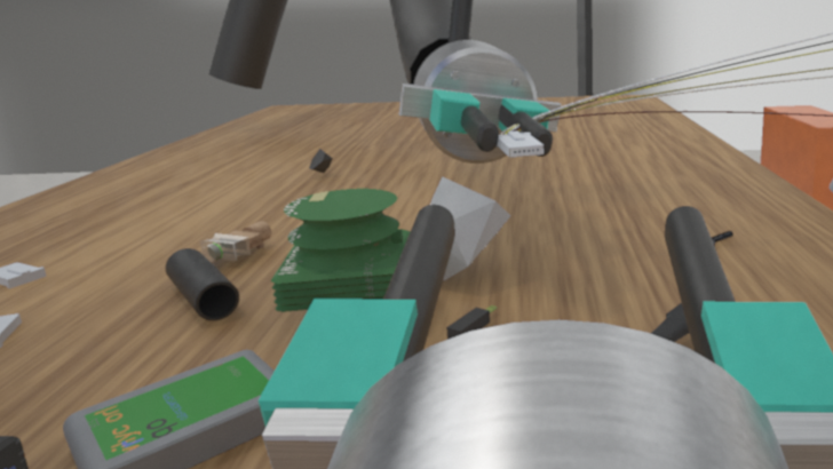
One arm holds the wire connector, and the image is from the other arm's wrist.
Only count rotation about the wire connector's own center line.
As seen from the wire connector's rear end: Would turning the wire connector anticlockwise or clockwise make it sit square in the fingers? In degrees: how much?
anticlockwise, 10.5 degrees
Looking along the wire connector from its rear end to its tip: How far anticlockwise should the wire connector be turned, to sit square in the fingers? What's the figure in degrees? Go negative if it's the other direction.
10.5
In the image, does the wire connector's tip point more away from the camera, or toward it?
toward
